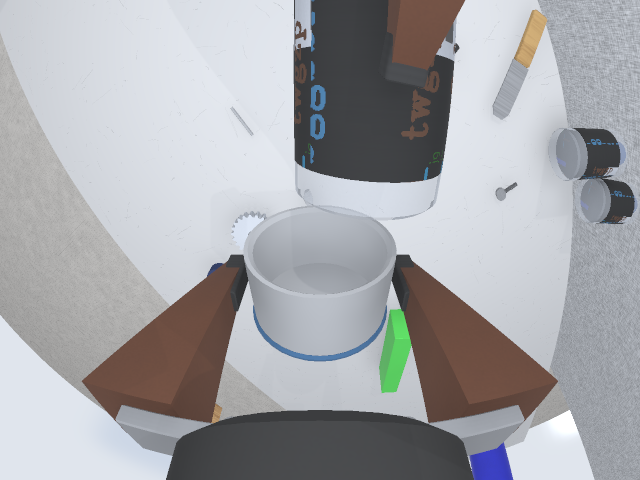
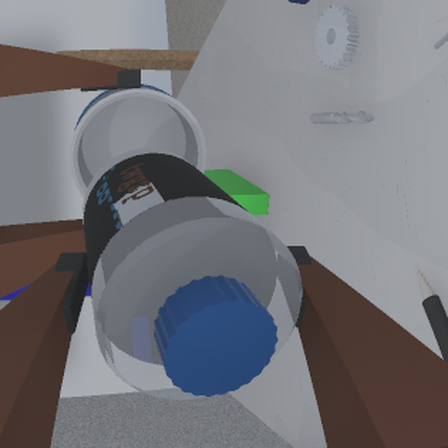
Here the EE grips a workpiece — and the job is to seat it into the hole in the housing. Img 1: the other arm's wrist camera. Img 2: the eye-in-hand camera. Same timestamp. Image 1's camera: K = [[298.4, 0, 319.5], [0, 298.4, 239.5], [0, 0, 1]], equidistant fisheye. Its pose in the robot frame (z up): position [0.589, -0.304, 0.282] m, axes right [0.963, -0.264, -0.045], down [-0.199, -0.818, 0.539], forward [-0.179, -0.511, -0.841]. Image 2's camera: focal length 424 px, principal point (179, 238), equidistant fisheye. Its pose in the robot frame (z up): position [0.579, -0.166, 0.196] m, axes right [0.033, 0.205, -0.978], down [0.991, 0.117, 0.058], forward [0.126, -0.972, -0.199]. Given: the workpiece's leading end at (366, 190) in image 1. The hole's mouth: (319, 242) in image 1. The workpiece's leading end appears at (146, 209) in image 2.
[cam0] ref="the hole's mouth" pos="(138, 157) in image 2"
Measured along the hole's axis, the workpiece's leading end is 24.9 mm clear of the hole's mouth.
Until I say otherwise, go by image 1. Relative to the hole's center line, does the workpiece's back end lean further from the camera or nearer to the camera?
Further

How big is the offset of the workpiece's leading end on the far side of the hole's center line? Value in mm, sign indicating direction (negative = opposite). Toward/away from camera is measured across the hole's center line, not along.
2

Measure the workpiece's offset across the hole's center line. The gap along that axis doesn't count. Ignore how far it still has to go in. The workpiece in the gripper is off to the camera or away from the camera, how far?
Away from the camera, 2 mm.
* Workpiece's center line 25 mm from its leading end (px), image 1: (370, 129)
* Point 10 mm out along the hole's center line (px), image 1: (319, 223)
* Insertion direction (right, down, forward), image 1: [0.00, 0.81, 0.58]
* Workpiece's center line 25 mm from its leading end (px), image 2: (157, 230)
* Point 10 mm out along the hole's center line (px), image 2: (140, 162)
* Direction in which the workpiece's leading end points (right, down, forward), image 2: [-0.24, -0.38, 0.89]
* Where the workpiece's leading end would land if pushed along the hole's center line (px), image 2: (141, 193)
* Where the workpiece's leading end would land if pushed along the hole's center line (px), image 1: (361, 241)

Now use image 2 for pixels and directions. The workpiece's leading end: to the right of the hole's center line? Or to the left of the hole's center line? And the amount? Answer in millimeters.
Right, 1 mm

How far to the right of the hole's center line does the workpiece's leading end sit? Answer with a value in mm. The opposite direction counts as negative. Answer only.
1

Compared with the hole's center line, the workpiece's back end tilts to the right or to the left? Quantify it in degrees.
Right, 5°

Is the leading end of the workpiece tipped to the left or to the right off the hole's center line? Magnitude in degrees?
Left, 5°

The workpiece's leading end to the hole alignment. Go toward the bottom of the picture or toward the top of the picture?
Up

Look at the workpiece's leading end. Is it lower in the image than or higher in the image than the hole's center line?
Lower
